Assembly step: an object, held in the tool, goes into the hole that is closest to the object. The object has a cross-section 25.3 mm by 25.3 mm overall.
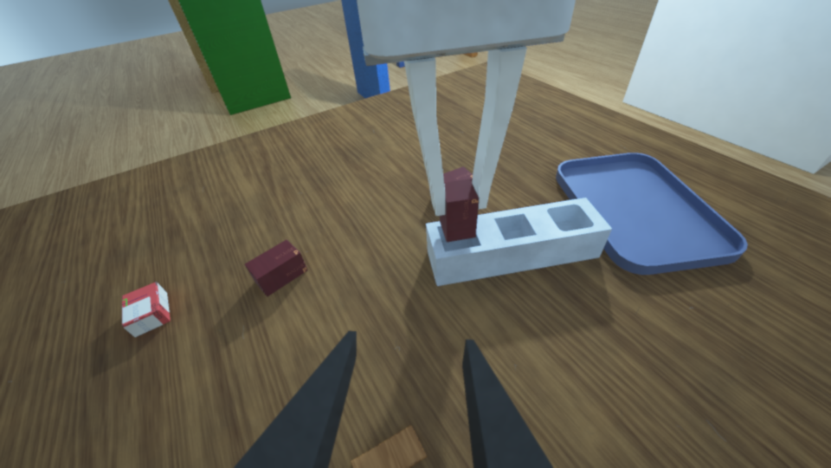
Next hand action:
It's lined up and straight, so guide it straight in.
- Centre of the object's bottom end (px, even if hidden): (457, 230)
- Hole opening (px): (458, 235)
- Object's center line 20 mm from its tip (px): (458, 212)
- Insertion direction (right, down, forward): [0.06, 0.71, 0.70]
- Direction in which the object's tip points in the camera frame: [0.06, 0.71, 0.70]
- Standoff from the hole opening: 6.7 mm
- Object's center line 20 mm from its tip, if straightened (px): (457, 212)
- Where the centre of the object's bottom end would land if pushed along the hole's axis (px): (457, 235)
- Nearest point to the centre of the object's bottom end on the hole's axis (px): (458, 230)
